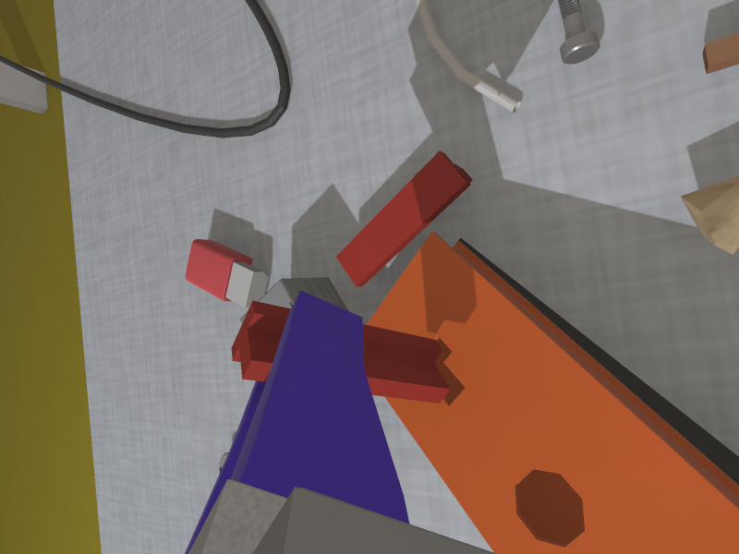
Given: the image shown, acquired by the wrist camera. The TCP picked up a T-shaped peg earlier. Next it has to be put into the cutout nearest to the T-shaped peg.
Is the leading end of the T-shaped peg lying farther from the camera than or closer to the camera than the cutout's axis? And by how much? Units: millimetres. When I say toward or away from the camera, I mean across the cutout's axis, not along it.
5 mm closer
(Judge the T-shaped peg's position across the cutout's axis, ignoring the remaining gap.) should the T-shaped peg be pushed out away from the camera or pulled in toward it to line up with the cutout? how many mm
pushed out away from the camera, 5 mm
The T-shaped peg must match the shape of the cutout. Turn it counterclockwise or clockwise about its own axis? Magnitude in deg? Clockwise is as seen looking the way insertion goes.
0°
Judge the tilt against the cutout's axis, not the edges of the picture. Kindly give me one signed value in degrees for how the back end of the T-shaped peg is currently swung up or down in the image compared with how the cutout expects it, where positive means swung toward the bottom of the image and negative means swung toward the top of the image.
-9°
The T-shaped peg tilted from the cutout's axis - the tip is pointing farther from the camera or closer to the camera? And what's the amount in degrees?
15° closer
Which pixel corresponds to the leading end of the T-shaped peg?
[433, 376]
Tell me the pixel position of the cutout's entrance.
[438, 375]
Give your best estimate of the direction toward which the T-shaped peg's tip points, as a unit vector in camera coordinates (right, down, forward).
[0.84, 0.23, 0.49]
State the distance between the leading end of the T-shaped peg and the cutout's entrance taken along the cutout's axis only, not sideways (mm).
11
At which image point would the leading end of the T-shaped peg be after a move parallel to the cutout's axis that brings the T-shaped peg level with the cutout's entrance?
[453, 375]
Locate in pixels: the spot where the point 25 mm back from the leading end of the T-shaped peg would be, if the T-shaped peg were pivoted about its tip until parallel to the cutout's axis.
[380, 379]
